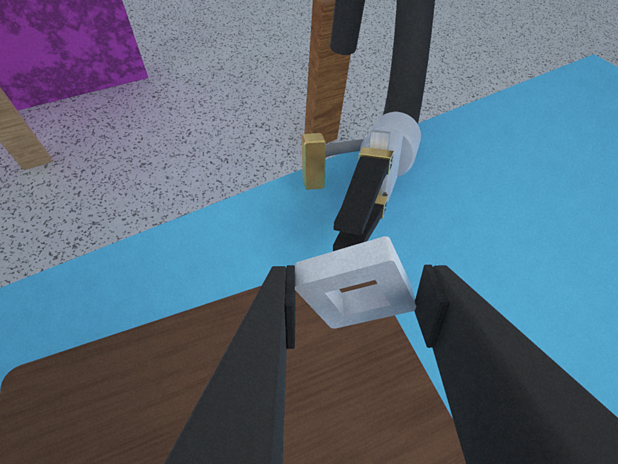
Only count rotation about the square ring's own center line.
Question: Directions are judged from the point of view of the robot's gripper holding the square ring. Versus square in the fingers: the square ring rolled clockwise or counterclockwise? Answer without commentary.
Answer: counterclockwise

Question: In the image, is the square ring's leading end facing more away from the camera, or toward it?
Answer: away

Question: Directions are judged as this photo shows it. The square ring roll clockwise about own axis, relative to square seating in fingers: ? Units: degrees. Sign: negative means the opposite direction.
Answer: -26

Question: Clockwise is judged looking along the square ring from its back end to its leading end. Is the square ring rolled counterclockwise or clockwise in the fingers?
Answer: counterclockwise
